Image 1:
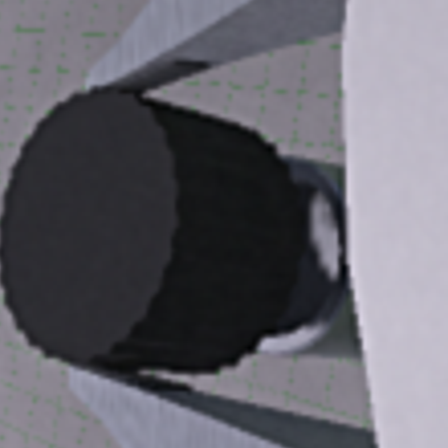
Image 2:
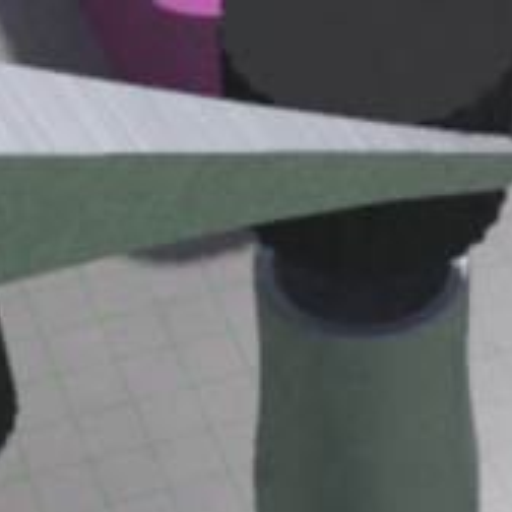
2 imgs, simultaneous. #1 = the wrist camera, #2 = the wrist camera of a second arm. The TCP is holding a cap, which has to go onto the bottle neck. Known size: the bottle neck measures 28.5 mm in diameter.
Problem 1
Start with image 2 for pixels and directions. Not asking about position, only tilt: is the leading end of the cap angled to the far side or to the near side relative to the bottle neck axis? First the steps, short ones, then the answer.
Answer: If it were straight, the cap would be seen about 51° from end-on
It's seen about 48° from end-on
Its tail end leans 51 - 48 = 3° to the near side, so its leading end points to the far side
Answer: Far side
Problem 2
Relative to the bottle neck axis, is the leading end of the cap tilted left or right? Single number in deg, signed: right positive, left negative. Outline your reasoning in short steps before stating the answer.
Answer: Leading end at (368, 178)
20 mm back along its center line: (370, 40)
If it were straight, that would be at (365, 34)
The difference has a component of 4.5 px right
At about 8.67 px/mm, that's 4.5 / 8.67 = 0.5 mm
Its tail end leans asin(0.5 / 20) = 1° that way, so its leading end points left
Answer: -1
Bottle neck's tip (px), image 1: (274, 254)
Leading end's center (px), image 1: (206, 247)
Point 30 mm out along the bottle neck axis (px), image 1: (115, 237)
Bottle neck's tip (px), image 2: (361, 262)
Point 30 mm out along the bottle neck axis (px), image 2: (356, 57)
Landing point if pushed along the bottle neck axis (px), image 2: (370, 258)
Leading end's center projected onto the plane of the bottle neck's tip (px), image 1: (268, 254)
